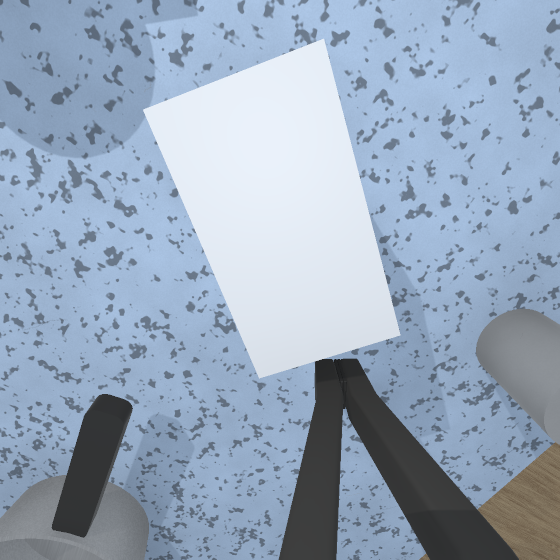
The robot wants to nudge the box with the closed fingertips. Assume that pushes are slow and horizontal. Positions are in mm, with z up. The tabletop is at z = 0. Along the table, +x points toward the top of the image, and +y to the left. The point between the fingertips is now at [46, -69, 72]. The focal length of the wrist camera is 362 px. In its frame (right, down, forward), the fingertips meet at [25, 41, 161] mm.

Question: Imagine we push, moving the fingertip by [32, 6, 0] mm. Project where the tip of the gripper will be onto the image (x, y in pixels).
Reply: [325, 305]

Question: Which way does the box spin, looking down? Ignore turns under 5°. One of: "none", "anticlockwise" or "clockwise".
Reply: none

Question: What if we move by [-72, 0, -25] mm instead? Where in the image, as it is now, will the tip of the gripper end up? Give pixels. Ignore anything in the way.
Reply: [322, 453]

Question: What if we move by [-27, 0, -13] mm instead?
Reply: [329, 401]

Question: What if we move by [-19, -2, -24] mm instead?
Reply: [329, 376]

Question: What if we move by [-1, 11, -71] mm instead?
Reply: [300, 307]

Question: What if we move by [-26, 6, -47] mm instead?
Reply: [310, 364]
